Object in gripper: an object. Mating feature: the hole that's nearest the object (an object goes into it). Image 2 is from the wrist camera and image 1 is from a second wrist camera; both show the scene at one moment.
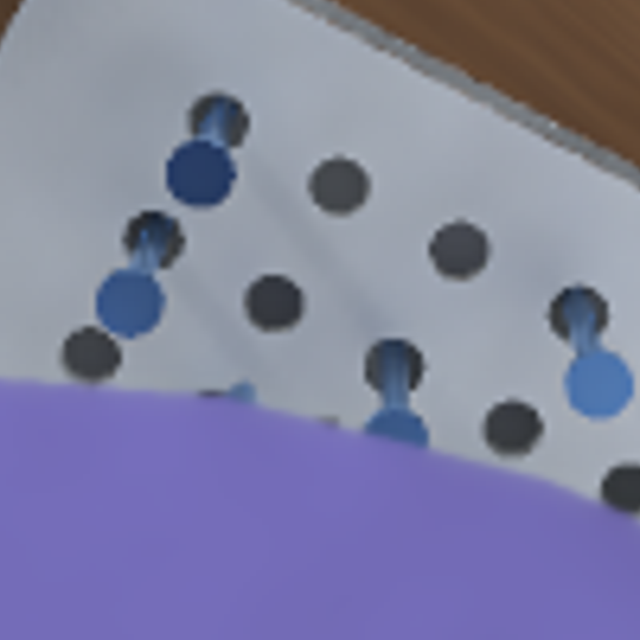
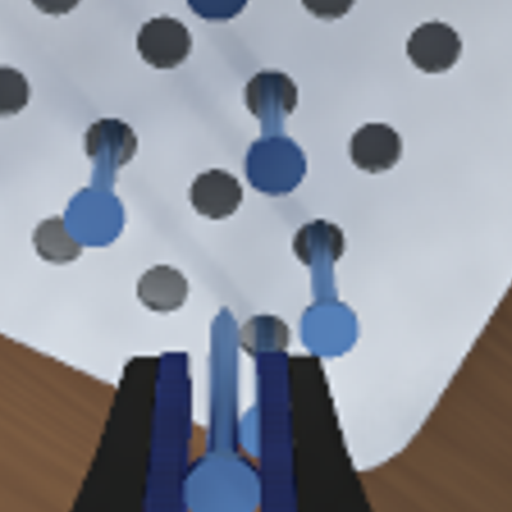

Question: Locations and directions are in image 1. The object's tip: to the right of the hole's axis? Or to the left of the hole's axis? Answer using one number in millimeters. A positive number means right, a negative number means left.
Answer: -1.1
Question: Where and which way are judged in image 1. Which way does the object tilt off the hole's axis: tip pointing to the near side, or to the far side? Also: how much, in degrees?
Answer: Hard to tell from this view: somewhere between 4° to the near side and 29° to the far side. A closer look or another angle would help.
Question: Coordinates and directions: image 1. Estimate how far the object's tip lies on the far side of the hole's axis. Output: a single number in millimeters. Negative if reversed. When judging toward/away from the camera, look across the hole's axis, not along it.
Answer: -0.6
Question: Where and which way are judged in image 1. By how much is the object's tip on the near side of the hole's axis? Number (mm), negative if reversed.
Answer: 0.6
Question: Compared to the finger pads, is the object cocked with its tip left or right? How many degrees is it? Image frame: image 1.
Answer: Hard to tell from this view: somewhere between 6° left and 26° right. I'd look again from closer, or from another side.
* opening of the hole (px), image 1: (274, 304)
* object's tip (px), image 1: (245, 383)
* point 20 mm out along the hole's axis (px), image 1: (261, 383)
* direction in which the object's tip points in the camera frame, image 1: [0.00, -0.15, 0.99]
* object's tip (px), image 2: (224, 307)
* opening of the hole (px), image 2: (215, 194)
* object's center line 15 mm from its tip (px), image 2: (223, 400)
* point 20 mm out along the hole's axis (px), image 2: (212, 287)
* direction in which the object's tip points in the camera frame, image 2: [-0.01, -0.30, 0.95]
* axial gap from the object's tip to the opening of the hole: 22.2 mm
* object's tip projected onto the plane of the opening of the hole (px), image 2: (226, 202)
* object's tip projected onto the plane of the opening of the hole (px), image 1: (262, 294)
